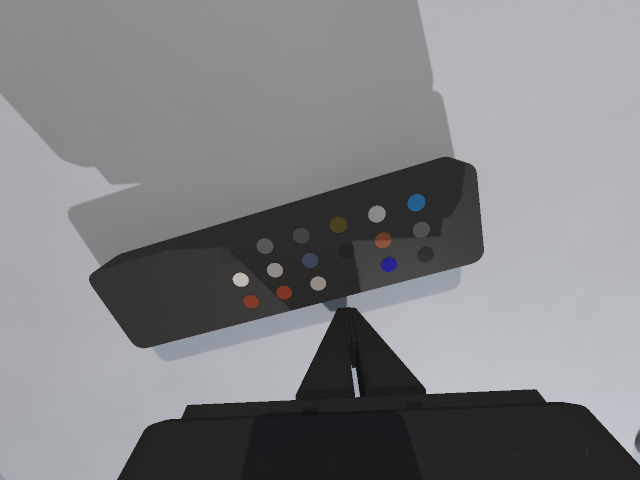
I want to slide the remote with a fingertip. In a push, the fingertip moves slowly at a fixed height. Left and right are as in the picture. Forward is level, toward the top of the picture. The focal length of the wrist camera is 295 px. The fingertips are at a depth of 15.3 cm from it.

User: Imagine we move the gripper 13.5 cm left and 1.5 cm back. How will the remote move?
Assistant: It slides along with almost no turn.

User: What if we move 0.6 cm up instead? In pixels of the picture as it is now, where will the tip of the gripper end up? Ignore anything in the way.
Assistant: [347, 327]

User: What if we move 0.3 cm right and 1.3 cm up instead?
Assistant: [355, 336]

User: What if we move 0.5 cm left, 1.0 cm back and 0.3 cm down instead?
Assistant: [337, 330]
